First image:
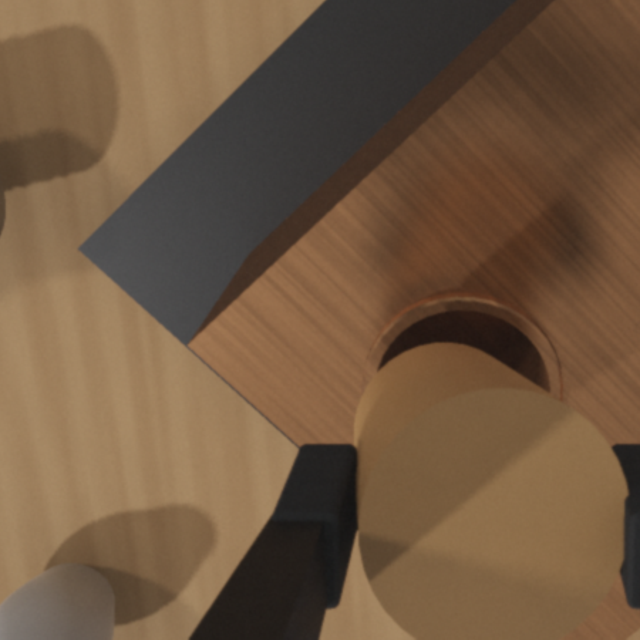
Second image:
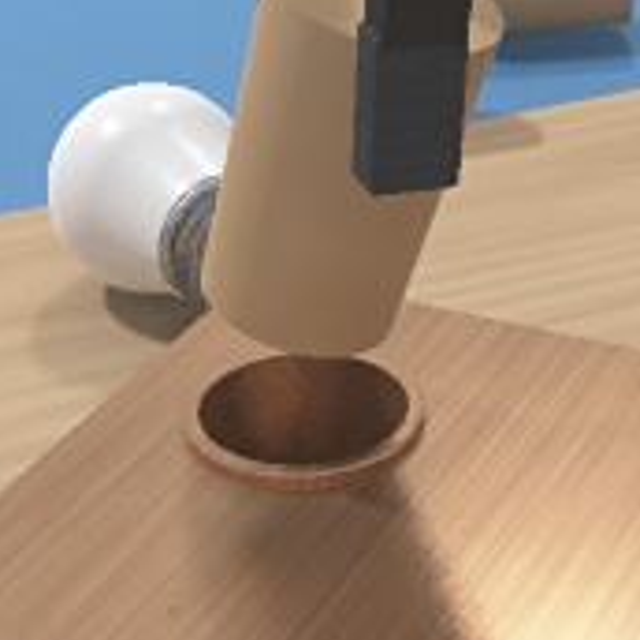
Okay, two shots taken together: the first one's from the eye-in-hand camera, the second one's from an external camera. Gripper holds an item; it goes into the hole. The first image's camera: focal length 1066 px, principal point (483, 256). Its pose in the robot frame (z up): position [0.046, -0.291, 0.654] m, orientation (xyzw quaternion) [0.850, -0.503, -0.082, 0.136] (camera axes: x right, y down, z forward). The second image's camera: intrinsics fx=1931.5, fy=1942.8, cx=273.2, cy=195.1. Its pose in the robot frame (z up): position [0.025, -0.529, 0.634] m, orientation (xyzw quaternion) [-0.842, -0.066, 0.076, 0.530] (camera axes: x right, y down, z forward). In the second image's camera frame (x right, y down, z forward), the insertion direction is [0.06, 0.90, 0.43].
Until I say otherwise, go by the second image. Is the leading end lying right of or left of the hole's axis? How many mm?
0.2 mm right
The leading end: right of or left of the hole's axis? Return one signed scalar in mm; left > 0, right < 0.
-0.2
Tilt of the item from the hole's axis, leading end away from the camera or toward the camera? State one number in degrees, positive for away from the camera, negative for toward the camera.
6
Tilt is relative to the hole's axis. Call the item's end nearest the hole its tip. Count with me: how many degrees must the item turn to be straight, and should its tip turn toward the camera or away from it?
6 degrees, toward the camera.
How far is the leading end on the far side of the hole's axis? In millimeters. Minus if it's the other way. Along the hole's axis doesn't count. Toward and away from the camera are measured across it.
2.7
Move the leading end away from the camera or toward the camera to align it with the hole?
toward
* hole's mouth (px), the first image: (462, 392)
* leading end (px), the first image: (442, 430)
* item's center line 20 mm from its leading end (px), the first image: (463, 467)
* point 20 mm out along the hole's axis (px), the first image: (459, 455)
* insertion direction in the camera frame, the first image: [0.00, -0.31, 0.95]
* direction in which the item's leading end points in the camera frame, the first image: [-0.17, -0.07, 0.98]
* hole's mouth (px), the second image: (303, 406)
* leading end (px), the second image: (297, 297)
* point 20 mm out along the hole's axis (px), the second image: (294, 266)
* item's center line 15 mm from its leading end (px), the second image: (326, 196)
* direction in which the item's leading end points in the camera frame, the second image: [-0.23, 0.84, 0.49]
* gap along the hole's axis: 14.3 mm
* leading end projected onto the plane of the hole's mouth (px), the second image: (303, 395)
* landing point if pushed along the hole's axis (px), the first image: (446, 386)
